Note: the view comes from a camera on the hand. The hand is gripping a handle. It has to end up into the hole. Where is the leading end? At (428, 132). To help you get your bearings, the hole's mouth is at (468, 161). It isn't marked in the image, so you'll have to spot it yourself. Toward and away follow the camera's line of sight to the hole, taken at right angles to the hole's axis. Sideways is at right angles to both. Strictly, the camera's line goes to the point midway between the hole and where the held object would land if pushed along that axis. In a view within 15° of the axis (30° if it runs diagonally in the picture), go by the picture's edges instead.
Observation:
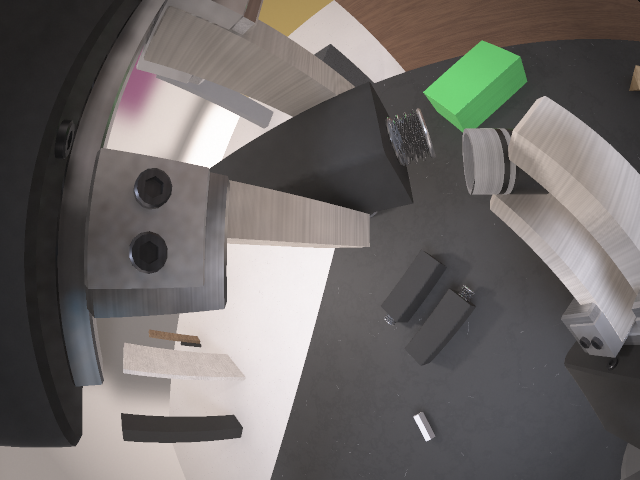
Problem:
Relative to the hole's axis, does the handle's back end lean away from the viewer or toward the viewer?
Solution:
Away
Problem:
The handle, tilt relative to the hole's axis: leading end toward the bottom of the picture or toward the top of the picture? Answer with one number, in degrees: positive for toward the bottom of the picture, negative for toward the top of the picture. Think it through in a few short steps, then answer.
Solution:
Leading end at (428, 132)
50 mm back along its center line: (289, 179)
If it were straight, that would be at (279, 154)
The difference has a component of 26.1 px toward the bottom of the picture
At about 2.76 px/mm, that's 26.1 / 2.76 = 9.5 mm
Its back end leans asin(9.5 / 50) = 11° that way, so its leading end points toward the top of the picture
=> -11
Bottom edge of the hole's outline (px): (469, 189)
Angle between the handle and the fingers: 80 degrees
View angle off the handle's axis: 90 degrees
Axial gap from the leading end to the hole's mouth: 11.3 mm
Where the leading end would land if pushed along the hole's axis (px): (465, 130)
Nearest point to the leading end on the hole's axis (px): (431, 163)
